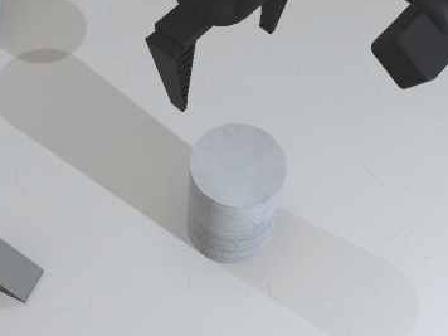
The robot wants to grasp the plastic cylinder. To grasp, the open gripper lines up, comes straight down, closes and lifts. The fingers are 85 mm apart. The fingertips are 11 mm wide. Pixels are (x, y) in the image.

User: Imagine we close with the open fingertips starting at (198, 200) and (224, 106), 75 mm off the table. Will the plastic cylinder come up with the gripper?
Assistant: No
